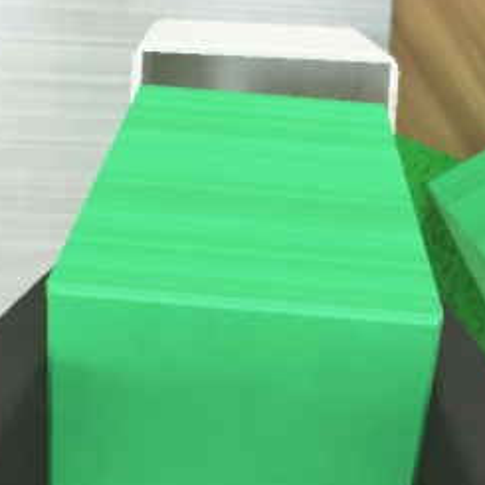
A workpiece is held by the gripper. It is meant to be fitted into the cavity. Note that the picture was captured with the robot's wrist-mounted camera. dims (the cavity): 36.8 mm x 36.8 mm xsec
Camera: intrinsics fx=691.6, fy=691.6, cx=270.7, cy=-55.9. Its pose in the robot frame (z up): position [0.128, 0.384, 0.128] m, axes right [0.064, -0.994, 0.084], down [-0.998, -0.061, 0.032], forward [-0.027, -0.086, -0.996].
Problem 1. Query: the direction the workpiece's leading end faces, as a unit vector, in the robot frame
[0.22, -0.10, -0.97]
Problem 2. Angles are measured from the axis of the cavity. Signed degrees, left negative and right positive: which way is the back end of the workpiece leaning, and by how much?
-8°
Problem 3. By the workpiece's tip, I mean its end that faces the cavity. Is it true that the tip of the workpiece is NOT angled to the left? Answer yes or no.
yes
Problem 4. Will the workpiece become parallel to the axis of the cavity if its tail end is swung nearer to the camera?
yes
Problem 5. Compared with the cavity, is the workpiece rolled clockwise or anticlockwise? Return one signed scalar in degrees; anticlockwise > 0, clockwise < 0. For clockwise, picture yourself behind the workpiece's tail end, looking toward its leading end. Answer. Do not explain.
0
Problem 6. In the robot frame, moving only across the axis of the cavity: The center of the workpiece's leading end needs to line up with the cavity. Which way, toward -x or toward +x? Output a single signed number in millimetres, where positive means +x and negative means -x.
0
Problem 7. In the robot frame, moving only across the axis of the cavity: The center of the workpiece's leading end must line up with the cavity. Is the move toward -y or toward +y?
-y
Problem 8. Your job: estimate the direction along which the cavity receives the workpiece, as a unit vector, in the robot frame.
[0.00, 0.00, -1.00]
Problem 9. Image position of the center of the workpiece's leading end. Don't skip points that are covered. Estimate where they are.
[254, 198]
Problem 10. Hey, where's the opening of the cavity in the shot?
[260, 180]
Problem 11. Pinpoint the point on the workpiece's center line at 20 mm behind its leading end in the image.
[245, 307]
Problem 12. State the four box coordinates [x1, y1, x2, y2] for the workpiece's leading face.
[139, 86, 379, 302]
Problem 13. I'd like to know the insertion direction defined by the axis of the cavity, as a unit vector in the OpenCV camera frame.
[-0.08, -0.03, 1.00]
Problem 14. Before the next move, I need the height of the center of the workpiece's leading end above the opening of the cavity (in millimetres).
6
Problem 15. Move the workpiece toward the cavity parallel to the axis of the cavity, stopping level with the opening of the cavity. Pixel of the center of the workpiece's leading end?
[251, 181]
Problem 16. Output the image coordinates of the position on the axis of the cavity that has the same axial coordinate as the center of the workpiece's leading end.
[264, 197]
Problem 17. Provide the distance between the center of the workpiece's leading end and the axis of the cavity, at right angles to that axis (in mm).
1
